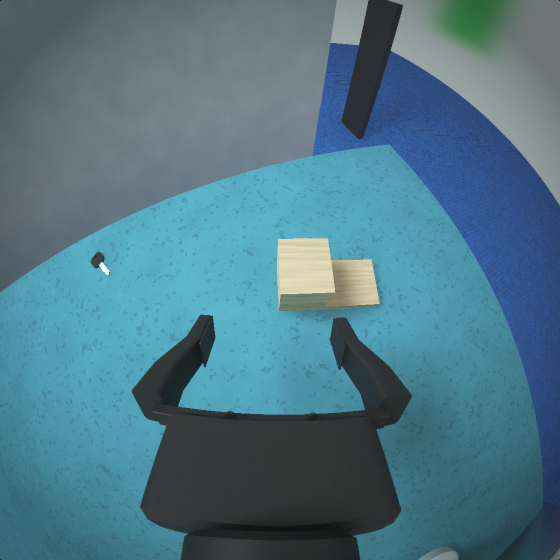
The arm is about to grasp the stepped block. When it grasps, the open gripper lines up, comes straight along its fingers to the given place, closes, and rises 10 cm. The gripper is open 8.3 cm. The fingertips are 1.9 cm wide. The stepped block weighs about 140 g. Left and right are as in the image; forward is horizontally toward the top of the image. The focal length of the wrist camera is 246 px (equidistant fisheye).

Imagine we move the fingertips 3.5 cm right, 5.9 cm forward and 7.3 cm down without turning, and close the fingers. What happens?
It's held firmly, and lifts cleanly.
